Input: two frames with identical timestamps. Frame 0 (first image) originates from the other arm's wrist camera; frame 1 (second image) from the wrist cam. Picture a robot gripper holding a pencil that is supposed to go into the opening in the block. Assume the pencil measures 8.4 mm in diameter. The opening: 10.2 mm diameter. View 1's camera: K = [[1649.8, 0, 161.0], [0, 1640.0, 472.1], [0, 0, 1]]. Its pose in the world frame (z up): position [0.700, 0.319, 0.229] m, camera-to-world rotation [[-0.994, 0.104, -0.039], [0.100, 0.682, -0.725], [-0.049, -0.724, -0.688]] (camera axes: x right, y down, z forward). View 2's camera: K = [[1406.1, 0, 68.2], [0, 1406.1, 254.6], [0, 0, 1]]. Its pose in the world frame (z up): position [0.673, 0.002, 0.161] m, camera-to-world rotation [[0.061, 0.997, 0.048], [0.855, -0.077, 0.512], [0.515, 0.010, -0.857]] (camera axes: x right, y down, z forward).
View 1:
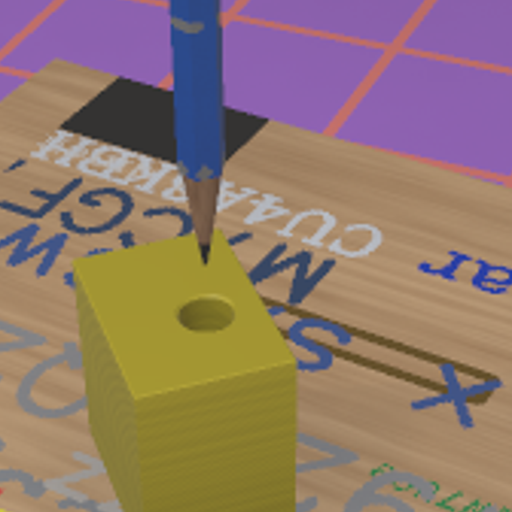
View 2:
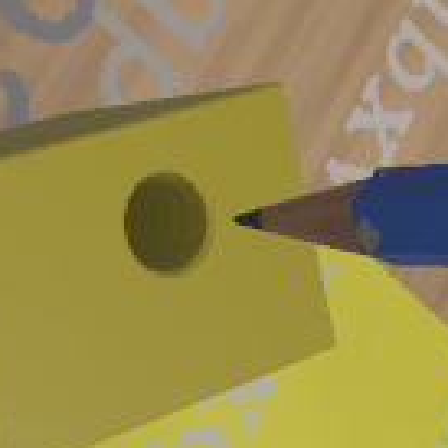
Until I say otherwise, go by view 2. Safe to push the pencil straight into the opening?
Yes. It's lined up and straight, so slide it straight in.
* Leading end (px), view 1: (205, 263)
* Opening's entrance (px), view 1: (206, 312)
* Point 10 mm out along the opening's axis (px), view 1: (204, 268)
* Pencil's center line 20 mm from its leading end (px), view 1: (201, 167)
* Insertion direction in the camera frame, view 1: [0.05, 0.72, 0.69]
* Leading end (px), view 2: (237, 219)
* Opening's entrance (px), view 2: (169, 222)
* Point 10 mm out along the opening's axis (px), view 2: (230, 221)
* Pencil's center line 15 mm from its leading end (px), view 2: (346, 217)
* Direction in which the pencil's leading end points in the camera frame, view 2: [-0.52, -0.01, 0.86]
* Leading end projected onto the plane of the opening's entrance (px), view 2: (169, 220)
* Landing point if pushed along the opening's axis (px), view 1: (207, 312)
